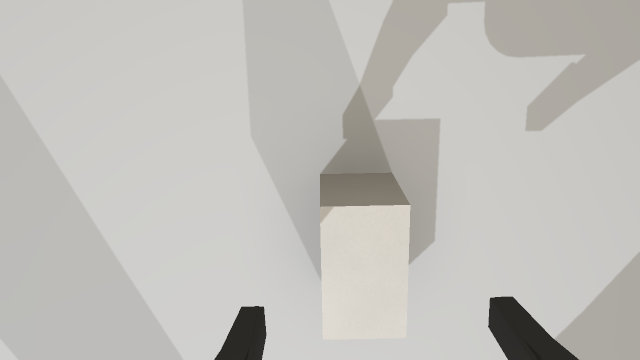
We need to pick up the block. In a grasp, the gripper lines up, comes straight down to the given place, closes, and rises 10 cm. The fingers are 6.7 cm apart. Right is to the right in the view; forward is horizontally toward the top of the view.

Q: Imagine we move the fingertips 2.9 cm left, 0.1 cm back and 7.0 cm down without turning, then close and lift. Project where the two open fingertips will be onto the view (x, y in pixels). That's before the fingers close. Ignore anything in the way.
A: [217, 235] and [368, 228]

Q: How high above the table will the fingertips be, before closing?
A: 1.5 cm

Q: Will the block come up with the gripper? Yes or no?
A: No

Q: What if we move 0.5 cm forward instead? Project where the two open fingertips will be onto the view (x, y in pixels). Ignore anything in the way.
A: [264, 304] and [490, 295]

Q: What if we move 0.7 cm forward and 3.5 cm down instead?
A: [275, 249] and [457, 242]

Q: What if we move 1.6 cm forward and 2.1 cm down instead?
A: [270, 244] and [472, 236]
